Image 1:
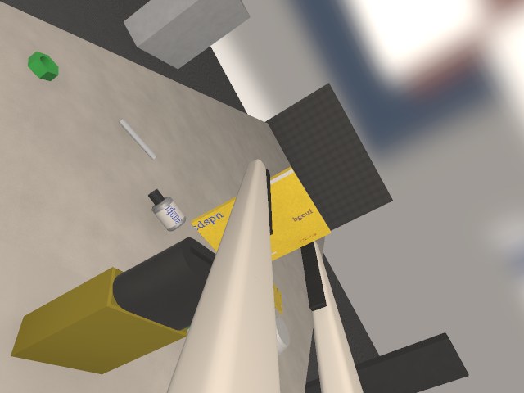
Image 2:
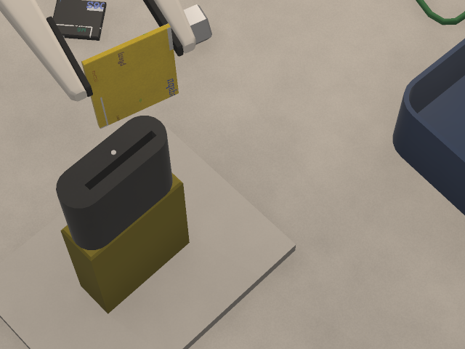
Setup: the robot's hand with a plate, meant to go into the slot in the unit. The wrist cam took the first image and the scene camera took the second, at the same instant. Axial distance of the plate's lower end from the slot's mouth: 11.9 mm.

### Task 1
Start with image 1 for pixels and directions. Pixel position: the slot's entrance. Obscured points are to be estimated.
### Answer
(214, 265)

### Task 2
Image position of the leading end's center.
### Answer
(216, 250)

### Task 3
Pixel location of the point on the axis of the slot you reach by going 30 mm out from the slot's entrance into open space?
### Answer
(270, 236)

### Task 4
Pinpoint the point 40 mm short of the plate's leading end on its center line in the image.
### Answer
(303, 205)

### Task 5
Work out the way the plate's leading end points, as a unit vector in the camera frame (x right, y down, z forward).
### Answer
[-0.86, 0.46, 0.24]

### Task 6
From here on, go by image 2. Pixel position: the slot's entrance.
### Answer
(121, 159)

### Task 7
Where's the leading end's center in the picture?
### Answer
(138, 109)

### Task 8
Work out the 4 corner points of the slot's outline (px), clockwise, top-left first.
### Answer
(84, 184), (151, 130), (156, 135), (89, 190)

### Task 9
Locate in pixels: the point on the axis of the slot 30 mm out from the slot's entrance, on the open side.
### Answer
(112, 119)

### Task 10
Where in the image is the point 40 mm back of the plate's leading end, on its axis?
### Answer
(127, 50)

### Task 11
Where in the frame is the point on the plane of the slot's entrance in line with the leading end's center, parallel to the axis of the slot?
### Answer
(141, 125)

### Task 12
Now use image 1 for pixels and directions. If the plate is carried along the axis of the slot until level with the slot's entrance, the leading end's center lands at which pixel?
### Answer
(192, 262)

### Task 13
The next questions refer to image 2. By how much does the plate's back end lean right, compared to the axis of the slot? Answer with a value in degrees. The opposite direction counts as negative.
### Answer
-1

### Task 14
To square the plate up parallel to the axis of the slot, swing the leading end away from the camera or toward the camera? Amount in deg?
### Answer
Toward, 1°

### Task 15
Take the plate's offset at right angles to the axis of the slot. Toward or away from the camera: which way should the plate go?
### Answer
Toward the camera

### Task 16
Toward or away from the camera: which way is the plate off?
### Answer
Away from the camera

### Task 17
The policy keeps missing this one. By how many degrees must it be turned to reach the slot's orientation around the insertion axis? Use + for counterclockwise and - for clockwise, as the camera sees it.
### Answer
16°
